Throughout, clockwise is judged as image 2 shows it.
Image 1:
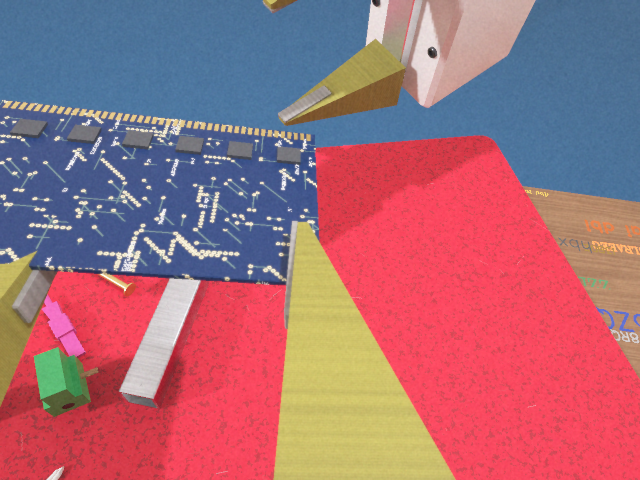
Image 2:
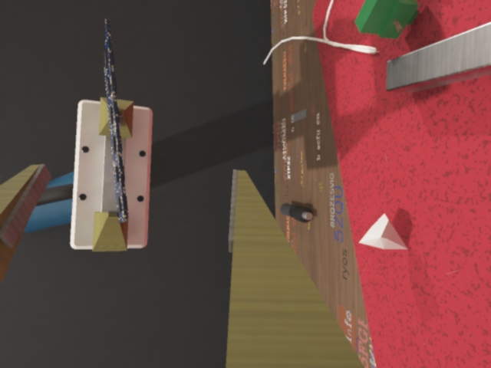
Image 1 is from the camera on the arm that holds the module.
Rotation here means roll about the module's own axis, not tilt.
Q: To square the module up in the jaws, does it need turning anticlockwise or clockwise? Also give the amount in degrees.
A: 7° clockwise
